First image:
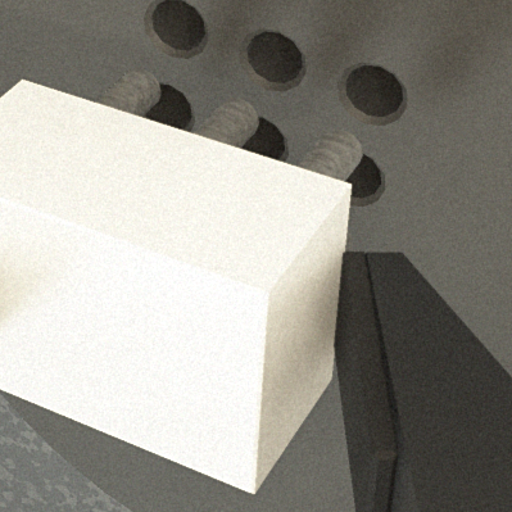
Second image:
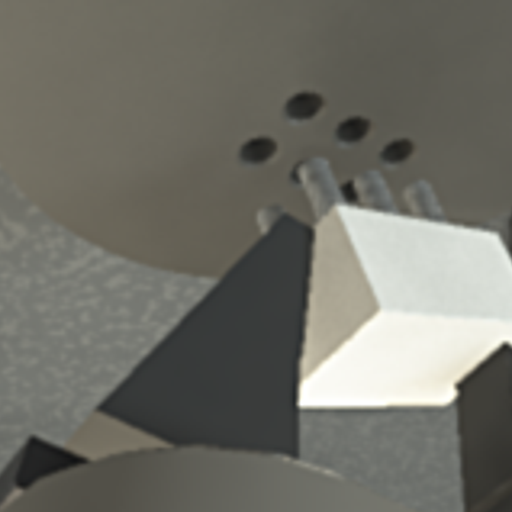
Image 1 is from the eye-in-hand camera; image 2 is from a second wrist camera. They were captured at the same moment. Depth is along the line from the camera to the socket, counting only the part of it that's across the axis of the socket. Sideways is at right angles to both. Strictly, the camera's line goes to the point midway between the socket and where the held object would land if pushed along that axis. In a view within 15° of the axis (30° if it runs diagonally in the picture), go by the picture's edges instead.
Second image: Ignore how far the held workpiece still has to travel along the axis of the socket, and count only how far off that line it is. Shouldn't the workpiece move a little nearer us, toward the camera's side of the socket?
No
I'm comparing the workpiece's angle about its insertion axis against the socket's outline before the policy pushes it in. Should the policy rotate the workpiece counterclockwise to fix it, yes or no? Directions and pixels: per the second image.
No.
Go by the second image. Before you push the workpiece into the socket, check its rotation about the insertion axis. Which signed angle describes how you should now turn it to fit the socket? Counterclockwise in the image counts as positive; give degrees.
-6.7°
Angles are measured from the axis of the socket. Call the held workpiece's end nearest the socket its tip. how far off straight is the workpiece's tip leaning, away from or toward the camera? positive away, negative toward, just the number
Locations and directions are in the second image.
-4.5°
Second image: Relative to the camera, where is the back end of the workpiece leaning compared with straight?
Away from the camera
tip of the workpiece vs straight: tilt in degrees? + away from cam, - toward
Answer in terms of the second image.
-4.5°
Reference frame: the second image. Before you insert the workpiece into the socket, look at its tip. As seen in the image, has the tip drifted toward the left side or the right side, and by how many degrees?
The left side, 3.1 degrees
